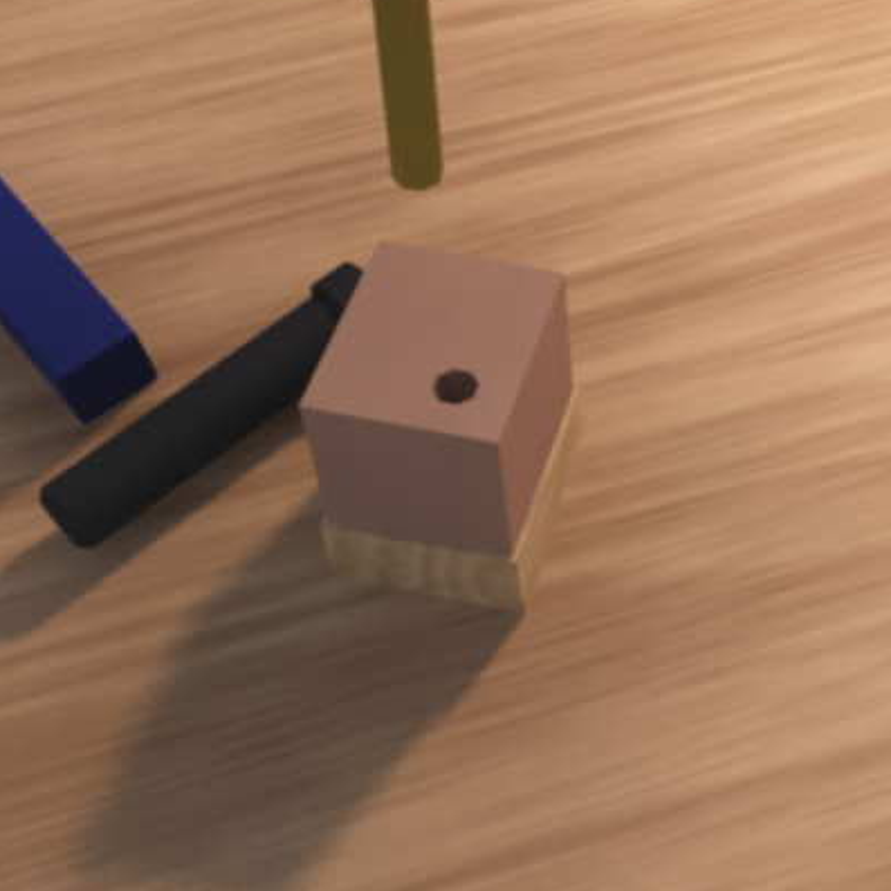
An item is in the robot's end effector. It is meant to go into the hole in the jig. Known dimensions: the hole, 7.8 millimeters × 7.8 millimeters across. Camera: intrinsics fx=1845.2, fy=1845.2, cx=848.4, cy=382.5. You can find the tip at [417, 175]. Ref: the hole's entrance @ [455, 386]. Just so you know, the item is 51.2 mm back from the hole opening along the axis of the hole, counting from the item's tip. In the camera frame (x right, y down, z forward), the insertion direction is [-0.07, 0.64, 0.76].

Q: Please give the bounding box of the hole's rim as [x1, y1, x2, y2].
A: [432, 369, 478, 404]

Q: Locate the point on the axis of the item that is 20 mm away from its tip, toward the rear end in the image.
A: [407, 73]

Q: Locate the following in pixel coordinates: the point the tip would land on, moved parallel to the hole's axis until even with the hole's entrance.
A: [450, 385]

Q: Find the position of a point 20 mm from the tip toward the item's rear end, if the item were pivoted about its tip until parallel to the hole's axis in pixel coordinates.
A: [402, 76]

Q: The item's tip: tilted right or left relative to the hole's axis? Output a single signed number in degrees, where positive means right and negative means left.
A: -2

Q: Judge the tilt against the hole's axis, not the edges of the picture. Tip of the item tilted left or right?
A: Left

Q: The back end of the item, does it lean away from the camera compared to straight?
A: Yes

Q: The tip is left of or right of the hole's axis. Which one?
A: Left

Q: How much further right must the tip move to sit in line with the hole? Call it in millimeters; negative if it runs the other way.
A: 0.9

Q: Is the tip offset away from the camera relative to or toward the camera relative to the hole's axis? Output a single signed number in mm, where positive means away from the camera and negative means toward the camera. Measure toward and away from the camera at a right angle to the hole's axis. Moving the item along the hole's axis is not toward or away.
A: 0.5
